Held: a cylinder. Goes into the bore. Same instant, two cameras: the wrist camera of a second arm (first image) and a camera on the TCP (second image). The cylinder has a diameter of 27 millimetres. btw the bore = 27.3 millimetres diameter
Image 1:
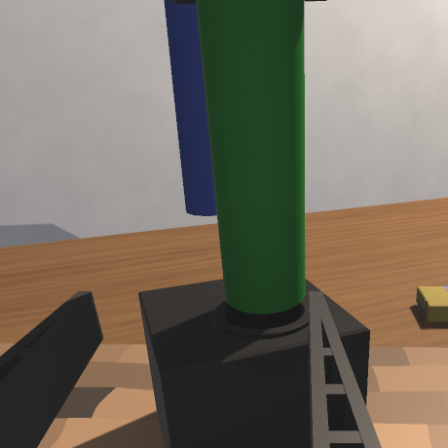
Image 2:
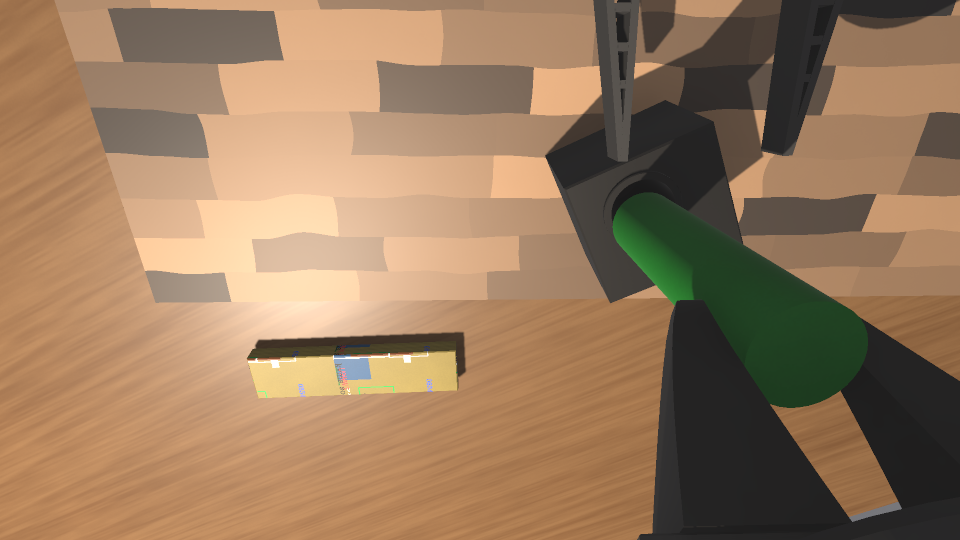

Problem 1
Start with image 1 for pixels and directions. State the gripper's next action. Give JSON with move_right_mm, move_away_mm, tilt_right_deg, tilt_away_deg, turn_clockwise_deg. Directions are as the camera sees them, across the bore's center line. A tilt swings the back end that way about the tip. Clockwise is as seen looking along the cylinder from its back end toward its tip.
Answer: {"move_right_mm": -0.7, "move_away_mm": -4.3, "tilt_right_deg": 0, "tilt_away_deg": 6, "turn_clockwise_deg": 0}
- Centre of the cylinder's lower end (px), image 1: [265, 293]
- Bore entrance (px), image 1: [263, 310]
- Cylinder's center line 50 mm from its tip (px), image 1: [257, 139]
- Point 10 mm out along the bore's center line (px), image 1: [262, 282]
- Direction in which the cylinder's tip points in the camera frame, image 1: [0.01, 0.88, 0.48]
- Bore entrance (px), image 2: [643, 210]
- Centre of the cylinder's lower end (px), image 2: [644, 223]
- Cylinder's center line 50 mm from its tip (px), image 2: [694, 265]
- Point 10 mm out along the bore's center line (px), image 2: [651, 219]
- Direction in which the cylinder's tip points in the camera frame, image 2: [-0.02, -0.36, 0.93]
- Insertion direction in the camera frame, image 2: [-0.03, -0.46, 0.89]
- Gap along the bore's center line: 4.3 mm
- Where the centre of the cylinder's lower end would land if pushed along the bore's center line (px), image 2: [641, 220]
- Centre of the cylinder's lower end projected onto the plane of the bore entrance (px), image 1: [265, 304]
